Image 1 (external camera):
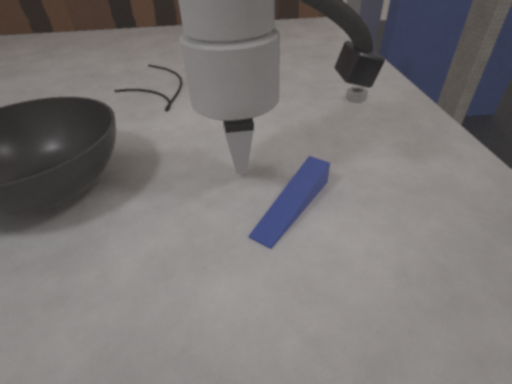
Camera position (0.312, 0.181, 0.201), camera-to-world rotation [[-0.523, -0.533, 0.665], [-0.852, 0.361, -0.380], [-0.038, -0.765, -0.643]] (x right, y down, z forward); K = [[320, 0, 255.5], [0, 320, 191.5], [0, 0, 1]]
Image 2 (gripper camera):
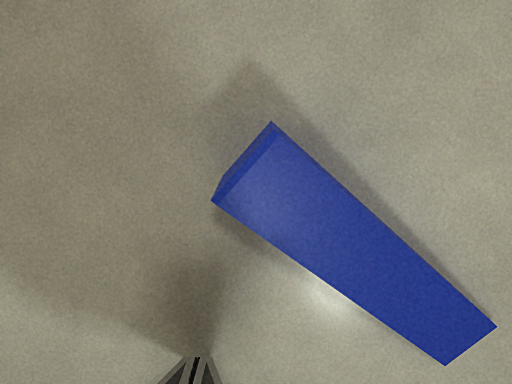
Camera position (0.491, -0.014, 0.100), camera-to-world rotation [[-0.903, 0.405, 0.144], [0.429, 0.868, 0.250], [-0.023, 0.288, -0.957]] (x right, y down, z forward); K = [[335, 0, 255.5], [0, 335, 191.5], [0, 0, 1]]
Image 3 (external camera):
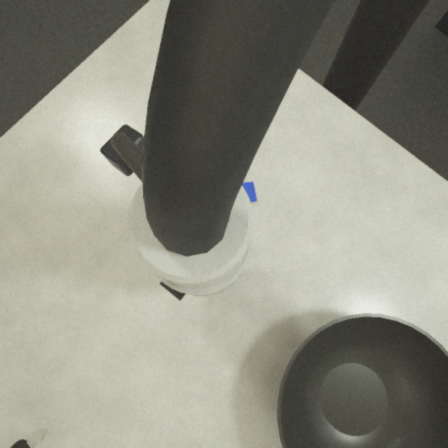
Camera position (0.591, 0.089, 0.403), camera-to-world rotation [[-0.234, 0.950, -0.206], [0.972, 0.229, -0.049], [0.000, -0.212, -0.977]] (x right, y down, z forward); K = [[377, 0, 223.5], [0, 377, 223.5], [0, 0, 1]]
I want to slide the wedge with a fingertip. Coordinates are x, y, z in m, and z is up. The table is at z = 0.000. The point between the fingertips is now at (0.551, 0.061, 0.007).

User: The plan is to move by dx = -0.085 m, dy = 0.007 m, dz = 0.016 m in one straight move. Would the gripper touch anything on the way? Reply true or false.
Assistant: false
